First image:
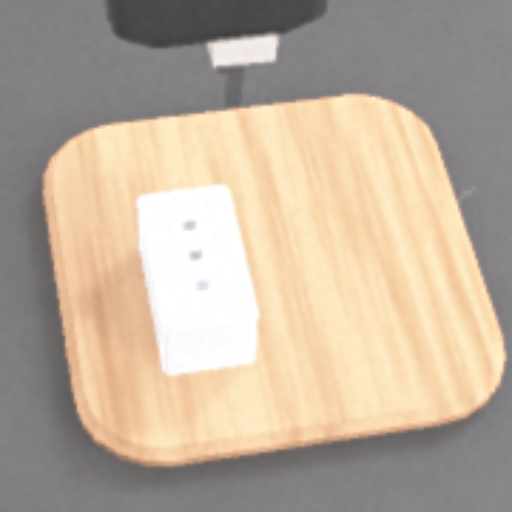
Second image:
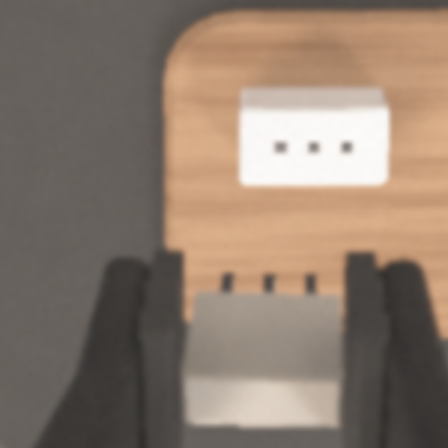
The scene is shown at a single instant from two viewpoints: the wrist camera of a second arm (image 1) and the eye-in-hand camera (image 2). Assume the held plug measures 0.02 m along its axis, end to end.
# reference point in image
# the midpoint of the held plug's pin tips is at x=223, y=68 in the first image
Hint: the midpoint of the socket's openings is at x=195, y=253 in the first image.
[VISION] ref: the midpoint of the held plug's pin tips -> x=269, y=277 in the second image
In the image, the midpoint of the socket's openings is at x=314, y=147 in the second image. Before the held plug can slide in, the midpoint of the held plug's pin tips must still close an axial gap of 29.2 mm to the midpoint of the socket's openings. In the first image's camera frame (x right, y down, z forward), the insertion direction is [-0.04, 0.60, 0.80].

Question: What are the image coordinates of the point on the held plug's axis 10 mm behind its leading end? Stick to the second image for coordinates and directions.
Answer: x=266, y=336
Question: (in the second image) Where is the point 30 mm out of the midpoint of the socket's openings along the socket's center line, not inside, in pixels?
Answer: x=325, y=268
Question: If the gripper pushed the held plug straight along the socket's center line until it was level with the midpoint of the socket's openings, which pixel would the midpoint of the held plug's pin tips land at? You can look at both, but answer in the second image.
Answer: x=269, y=159
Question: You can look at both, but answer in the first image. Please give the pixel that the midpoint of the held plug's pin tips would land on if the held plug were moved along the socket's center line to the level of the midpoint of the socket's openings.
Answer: x=219, y=292
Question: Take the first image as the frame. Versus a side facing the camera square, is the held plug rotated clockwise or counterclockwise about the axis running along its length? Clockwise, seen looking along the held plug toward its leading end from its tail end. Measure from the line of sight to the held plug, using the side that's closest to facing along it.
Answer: Counterclockwise
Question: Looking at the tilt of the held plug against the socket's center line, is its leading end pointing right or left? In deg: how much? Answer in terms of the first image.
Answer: 3 degrees left
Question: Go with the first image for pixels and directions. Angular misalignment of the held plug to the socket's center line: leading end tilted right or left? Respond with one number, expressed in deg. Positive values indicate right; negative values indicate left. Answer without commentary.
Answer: -3
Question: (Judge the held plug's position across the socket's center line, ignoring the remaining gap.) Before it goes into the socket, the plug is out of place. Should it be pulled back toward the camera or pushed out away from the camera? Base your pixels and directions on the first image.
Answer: Pushed out
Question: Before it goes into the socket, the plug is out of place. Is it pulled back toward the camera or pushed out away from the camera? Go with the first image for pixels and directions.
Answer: Pulled back
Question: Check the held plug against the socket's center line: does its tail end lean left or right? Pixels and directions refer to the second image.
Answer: Left
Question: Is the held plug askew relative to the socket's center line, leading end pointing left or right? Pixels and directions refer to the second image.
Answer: Right
